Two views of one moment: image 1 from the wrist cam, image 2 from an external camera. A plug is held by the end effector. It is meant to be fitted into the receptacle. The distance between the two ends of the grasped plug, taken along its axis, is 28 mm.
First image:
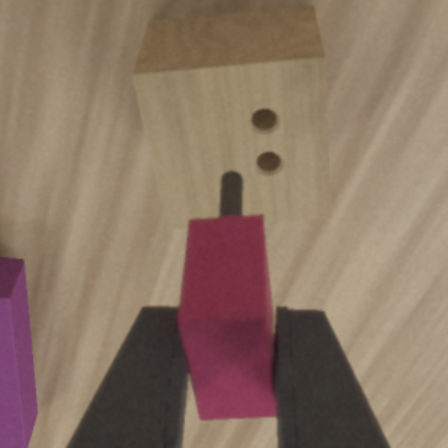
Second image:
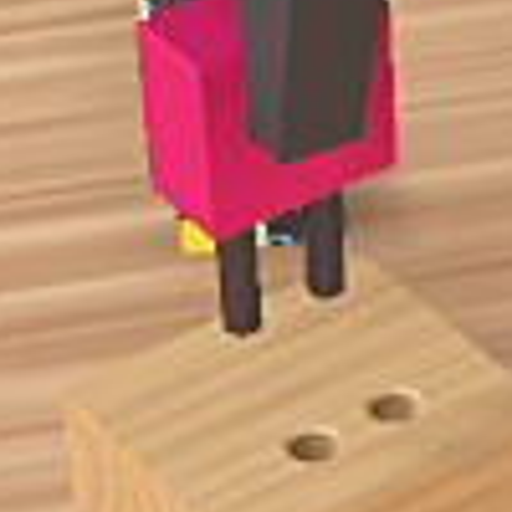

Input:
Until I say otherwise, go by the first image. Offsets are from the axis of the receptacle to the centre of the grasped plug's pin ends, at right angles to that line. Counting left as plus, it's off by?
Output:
5 mm

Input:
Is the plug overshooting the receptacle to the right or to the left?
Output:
left

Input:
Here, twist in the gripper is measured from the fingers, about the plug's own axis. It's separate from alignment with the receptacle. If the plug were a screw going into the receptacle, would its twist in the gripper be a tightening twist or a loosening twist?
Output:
It would be a loosening twist of 7 degrees.

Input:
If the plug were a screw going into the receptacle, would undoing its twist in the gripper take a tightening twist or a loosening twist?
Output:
It would take a tightening twist of 7 degrees.

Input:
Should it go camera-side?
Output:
Yes.
